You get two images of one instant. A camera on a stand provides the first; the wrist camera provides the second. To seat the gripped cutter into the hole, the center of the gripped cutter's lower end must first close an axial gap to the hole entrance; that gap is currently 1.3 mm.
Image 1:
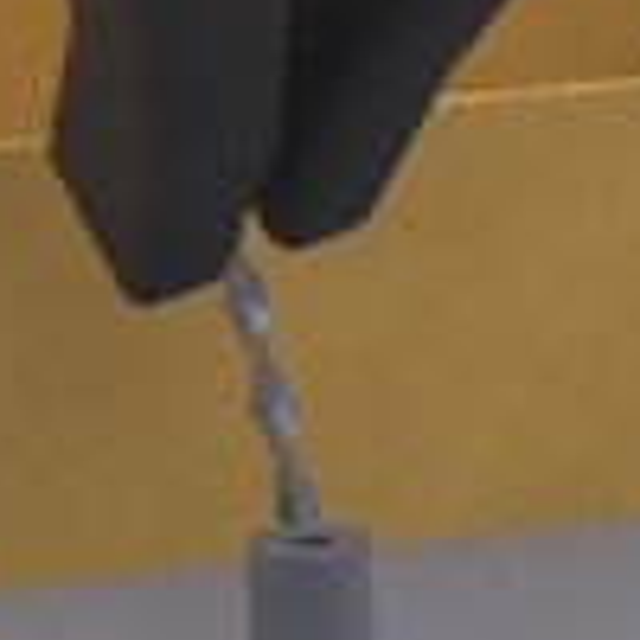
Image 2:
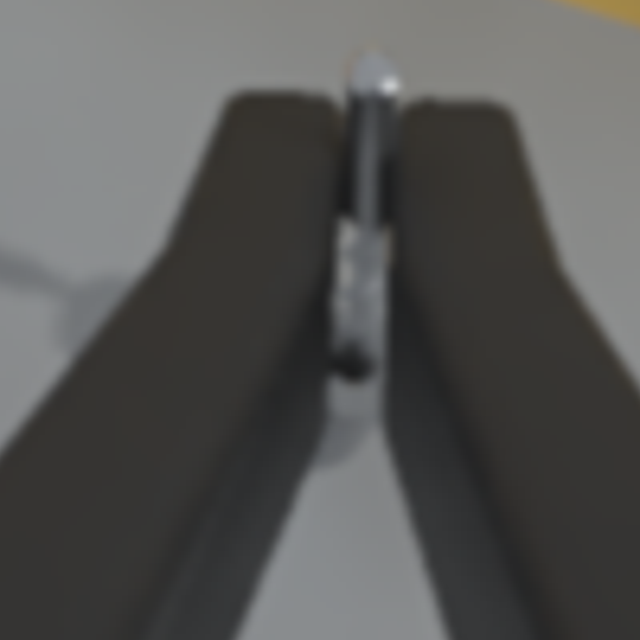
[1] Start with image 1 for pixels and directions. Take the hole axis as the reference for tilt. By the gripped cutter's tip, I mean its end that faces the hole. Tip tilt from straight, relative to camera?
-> 5° away from the camera.

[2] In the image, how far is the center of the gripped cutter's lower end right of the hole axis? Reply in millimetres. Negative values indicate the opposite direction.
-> -0.6

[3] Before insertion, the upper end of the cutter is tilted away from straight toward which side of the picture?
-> Left

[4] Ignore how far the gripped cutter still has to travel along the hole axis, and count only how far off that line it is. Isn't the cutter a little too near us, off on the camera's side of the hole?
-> No
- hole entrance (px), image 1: (308, 540)
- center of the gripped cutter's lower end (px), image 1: (299, 519)
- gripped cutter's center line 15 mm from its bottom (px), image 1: (253, 332)
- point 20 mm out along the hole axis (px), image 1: (296, 276)
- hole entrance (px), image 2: (354, 361)
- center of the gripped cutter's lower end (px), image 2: (358, 340)
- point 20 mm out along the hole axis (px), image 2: (413, 275)
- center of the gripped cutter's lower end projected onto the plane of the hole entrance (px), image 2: (355, 345)
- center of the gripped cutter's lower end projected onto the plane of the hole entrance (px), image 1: (300, 535)
